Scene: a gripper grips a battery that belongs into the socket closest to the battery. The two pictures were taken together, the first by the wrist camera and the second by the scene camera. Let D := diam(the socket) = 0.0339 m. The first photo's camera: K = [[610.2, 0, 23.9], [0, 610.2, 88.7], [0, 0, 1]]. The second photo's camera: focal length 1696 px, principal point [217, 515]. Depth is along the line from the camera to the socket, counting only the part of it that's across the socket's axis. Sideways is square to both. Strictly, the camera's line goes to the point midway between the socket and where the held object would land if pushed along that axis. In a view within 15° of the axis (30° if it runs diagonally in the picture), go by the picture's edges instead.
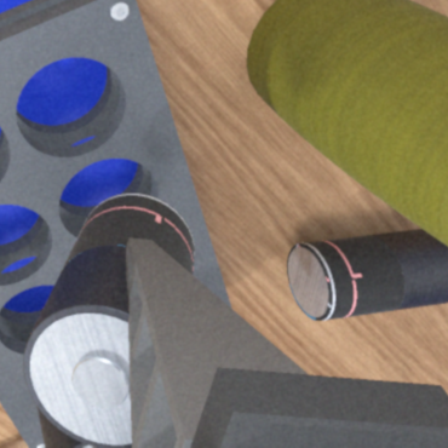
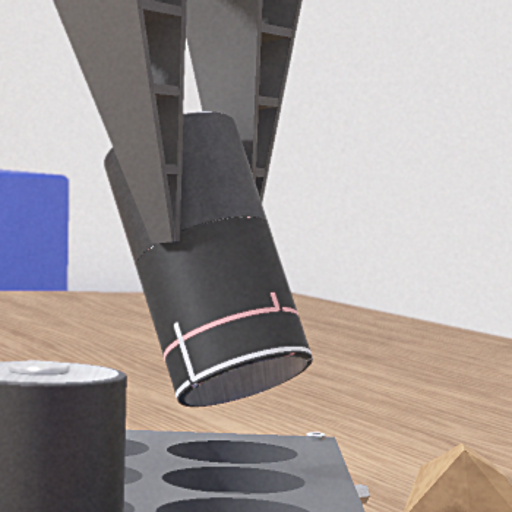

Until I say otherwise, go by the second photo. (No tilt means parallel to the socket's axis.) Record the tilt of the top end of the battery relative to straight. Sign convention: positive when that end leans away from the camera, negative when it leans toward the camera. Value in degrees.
21.8°
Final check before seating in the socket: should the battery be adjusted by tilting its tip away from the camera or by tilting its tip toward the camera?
It should be adjusted by tilting its tip 21.8° away from the camera.
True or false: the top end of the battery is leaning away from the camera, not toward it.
True
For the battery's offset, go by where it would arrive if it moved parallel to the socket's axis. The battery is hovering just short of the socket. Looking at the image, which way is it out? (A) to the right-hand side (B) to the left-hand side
A
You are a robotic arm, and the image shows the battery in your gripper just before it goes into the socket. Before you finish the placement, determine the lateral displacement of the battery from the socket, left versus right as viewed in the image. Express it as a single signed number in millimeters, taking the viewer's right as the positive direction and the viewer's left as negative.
+2 mm
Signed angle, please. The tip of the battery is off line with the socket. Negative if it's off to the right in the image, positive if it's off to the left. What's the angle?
-19.5°
